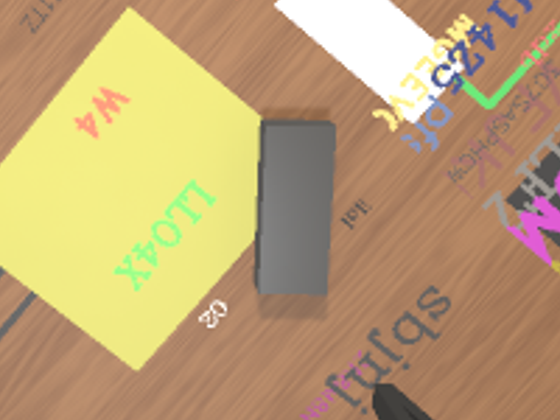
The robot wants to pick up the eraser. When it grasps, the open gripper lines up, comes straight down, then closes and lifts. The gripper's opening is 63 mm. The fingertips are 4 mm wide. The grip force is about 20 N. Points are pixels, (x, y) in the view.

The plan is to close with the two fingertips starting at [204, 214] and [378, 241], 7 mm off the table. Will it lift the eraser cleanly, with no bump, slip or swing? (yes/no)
yes
